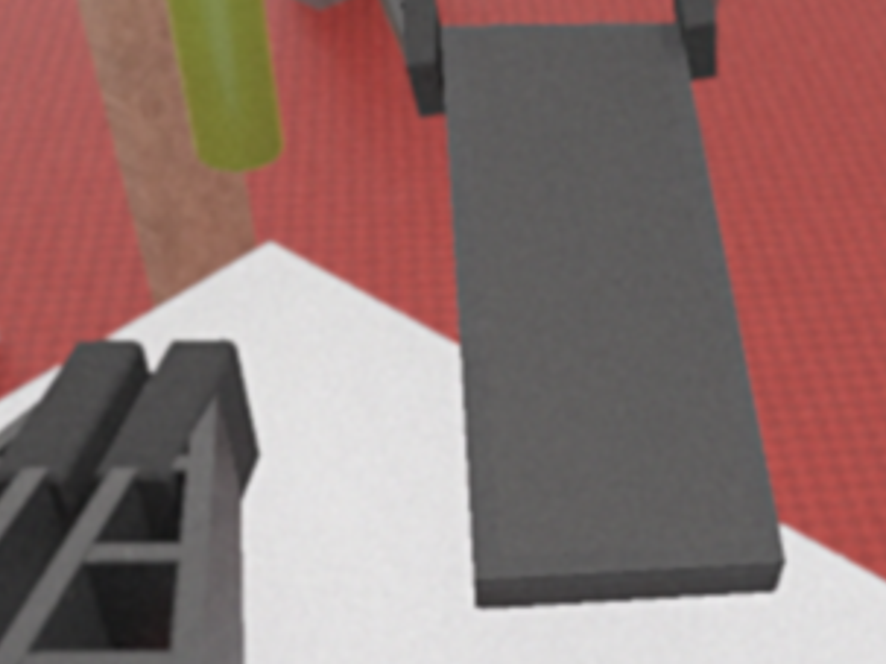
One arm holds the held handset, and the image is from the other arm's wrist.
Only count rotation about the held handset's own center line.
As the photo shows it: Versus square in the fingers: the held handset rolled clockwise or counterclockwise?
clockwise
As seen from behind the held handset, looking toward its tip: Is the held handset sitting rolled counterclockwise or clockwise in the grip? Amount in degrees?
counterclockwise, 8.1°
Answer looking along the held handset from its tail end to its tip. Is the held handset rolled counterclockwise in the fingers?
yes
